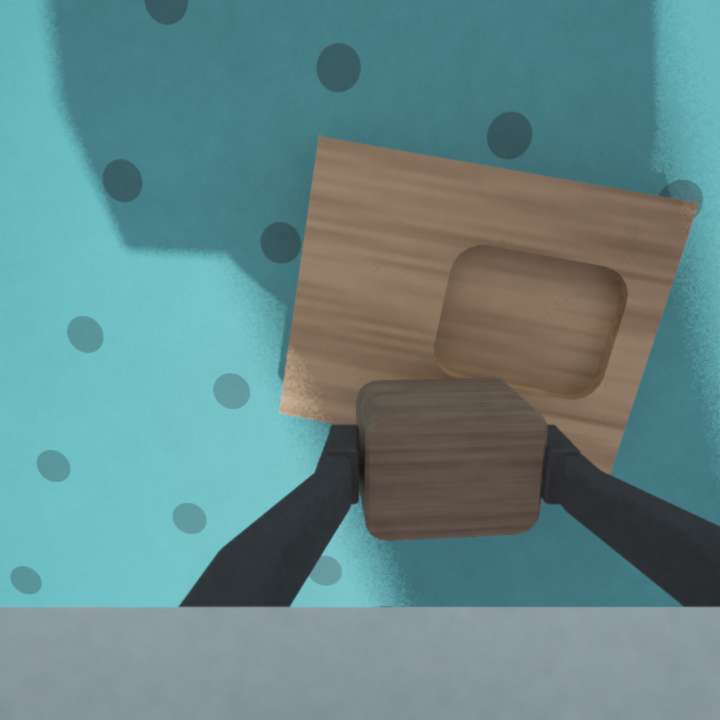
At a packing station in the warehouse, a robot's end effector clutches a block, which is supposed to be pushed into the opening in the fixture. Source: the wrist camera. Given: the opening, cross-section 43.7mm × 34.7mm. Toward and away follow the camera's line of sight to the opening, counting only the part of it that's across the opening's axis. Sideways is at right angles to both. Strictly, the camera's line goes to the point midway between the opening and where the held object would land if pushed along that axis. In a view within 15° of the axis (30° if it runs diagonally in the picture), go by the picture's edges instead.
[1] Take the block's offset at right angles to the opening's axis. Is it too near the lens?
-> No
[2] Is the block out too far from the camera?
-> Yes
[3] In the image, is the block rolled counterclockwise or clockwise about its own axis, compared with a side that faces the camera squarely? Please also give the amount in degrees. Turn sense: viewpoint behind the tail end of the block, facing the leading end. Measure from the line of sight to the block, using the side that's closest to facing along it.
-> clockwise, 28 degrees
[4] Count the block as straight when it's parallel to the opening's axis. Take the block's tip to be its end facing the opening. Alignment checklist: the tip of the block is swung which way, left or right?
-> left
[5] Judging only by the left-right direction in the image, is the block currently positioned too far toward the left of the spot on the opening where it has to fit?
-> Yes
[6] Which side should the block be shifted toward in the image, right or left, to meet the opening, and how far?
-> Right, 32 mm
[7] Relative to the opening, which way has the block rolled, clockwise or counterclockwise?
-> counterclockwise
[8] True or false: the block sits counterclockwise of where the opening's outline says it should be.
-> True.
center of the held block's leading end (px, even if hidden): (432, 433)
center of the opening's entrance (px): (528, 324)
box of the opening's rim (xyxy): [428, 239, 636, 405]
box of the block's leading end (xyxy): [359, 379, 507, 486]
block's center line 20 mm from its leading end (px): (451, 469)
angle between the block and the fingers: 5 degrees
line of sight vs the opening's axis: 16 degrees
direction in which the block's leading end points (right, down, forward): [-0.09, -0.26, 0.96]
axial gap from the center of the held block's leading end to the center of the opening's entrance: 10 mm
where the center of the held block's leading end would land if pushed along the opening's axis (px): (431, 418)
